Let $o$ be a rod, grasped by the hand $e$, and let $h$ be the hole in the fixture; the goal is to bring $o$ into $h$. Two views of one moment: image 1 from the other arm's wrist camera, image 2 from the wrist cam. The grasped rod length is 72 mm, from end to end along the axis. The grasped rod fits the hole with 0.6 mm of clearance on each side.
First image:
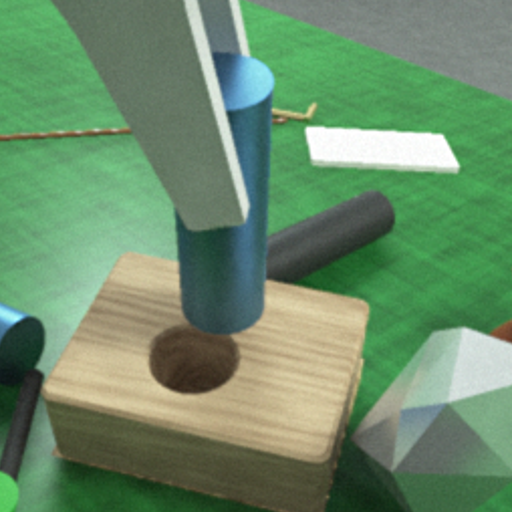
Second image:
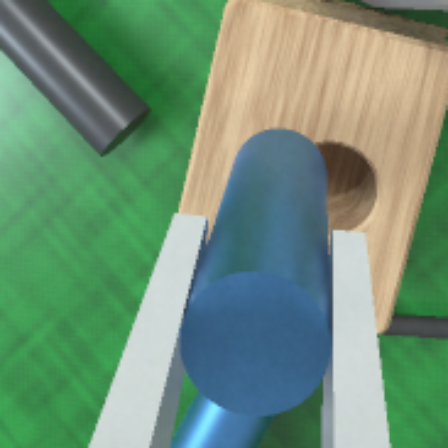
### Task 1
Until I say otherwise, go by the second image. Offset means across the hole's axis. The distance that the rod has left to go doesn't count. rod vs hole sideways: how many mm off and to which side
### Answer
14 mm, left
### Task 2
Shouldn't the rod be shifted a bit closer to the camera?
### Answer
No
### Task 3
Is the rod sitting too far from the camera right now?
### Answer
No
